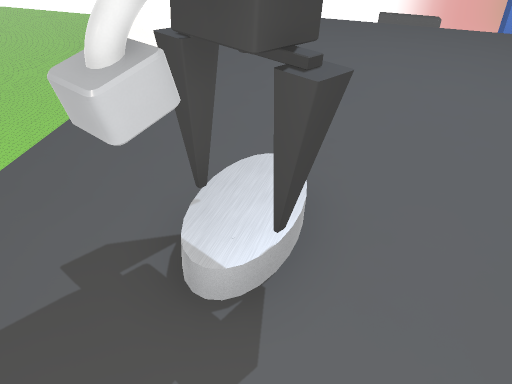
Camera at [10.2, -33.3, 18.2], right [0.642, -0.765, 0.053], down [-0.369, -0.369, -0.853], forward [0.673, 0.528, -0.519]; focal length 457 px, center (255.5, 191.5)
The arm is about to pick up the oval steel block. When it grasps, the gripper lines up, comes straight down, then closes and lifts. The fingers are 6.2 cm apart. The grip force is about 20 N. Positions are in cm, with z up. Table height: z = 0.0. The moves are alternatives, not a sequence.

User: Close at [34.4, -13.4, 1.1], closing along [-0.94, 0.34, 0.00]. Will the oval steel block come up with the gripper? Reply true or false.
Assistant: false

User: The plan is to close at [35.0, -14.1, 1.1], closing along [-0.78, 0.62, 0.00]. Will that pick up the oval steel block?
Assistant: No.
